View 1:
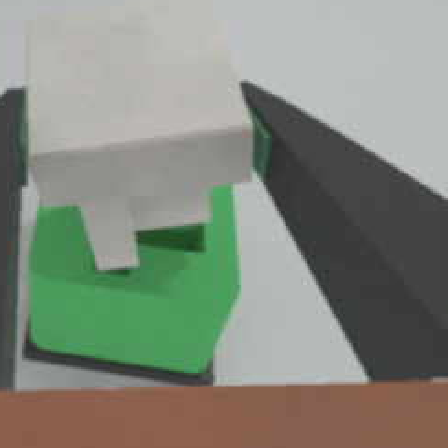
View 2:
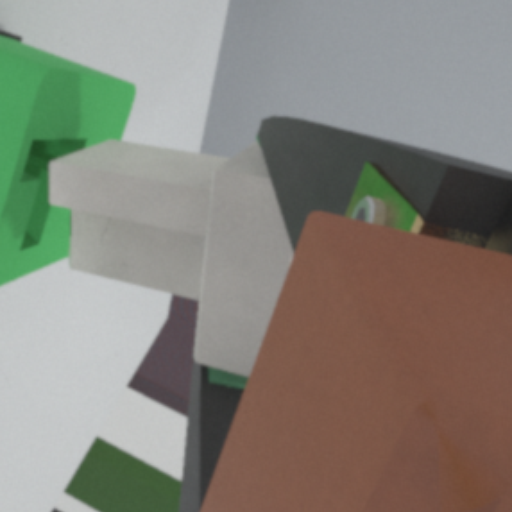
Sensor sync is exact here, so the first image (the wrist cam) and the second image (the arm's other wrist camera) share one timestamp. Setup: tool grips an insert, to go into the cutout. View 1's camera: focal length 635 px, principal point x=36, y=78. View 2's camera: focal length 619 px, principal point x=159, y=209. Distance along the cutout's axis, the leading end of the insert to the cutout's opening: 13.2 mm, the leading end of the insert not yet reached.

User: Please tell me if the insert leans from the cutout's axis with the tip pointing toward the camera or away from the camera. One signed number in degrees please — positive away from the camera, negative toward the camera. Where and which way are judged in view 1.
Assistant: 5

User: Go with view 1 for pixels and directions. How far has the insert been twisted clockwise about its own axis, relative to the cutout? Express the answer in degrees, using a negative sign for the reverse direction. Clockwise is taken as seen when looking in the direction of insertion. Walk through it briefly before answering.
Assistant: Across its tip, its midline runs from x=98, y=220 to x=203, y=207
Matched to the cutout, that would run from x=98, y=213 to x=204, y=215
So it's rolled about 9° counterclockwise
=> -9

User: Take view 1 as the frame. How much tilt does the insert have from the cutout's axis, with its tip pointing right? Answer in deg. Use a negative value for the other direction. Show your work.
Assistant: Tip at x=150, y=214
50 mm back along its center line: x=134, y=120
If it were straight, that would be at x=171, y=115
The difference has a component of 34.8 px left
At about 3.54 px/mm, that's 34.8 / 3.54 = 9.8 mm
Its back end leans asin(9.8 / 50) = 11° that way, so its tip points right
=> 11
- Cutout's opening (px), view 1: x=149, y=230
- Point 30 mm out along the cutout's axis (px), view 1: x=160, y=179
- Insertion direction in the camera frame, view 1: [0.00, 0.72, 0.70]
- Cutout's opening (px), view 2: x=45, y=194
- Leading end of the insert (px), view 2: x=78, y=206
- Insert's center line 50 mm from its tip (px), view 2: x=228, y=237
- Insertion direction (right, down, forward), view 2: [-0.89, -0.37, 0.25]
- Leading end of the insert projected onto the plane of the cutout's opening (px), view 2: x=43, y=191
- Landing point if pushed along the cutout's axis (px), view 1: x=146, y=235

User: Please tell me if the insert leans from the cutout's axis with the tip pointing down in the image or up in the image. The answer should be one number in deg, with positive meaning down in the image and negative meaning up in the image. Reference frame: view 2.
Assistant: 11

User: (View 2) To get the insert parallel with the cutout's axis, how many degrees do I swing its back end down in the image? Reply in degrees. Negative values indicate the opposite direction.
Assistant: 11
